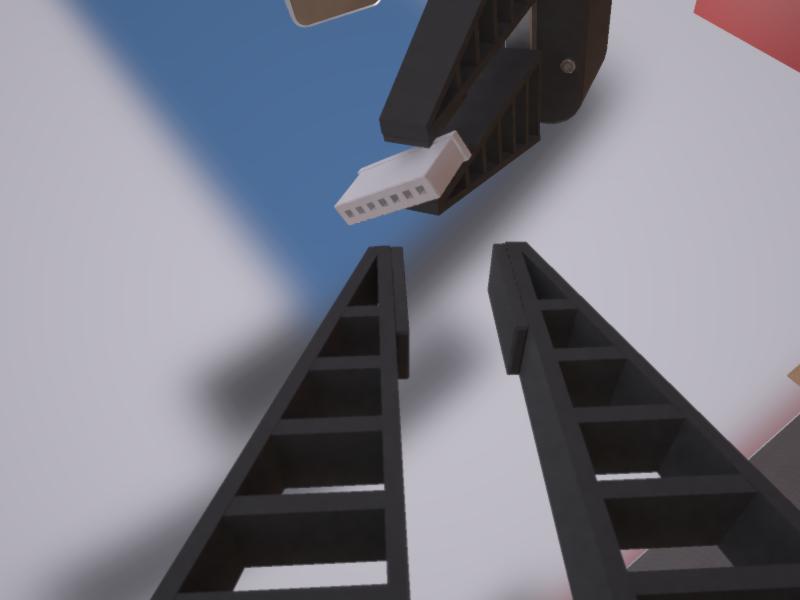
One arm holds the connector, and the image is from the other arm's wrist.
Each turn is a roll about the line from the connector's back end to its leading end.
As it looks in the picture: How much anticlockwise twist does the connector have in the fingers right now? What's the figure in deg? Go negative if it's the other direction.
29

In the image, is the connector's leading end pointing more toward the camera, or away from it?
toward
